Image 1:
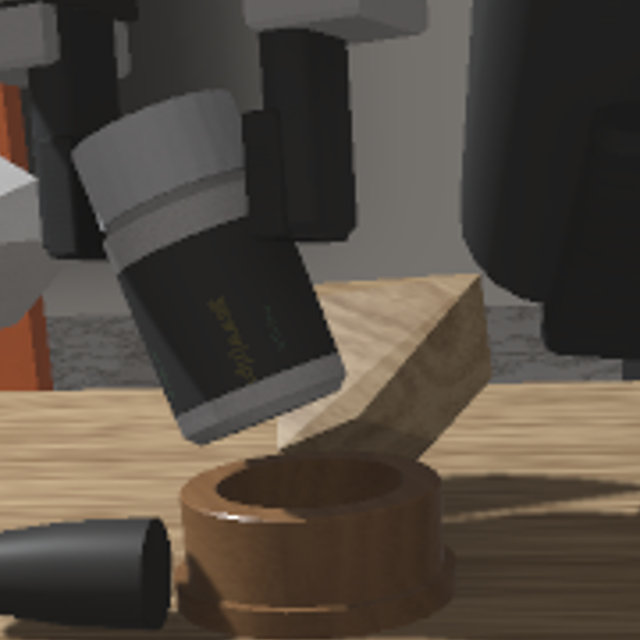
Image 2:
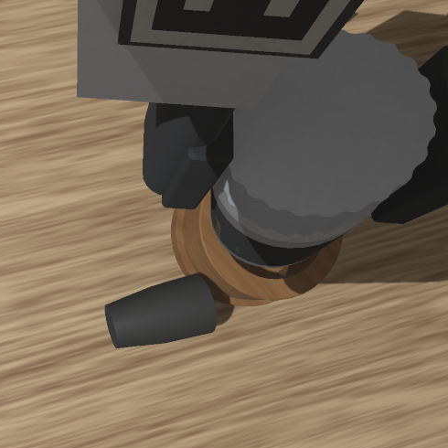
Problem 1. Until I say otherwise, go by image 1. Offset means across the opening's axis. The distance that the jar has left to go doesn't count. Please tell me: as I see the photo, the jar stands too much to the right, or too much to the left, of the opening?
Too much to the left
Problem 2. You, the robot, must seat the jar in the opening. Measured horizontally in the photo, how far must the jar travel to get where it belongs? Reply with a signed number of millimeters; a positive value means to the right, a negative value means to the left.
+5.5 mm
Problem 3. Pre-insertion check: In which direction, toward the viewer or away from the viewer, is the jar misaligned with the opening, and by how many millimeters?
Away from the viewer, 3.7 mm
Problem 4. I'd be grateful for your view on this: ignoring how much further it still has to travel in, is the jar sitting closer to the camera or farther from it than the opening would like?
farther
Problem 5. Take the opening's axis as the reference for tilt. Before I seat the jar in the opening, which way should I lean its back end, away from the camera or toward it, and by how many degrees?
Toward the camera, by 14 degrees.
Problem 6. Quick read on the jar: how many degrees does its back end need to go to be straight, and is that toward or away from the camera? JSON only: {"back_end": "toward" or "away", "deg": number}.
{"back_end": "toward", "deg": 14}
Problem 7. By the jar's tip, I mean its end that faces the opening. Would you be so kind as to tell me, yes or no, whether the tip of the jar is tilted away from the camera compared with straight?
No
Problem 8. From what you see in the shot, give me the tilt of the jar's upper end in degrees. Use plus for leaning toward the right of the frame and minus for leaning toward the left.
-18°
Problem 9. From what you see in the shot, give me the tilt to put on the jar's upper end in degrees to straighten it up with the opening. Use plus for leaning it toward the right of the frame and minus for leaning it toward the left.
18°
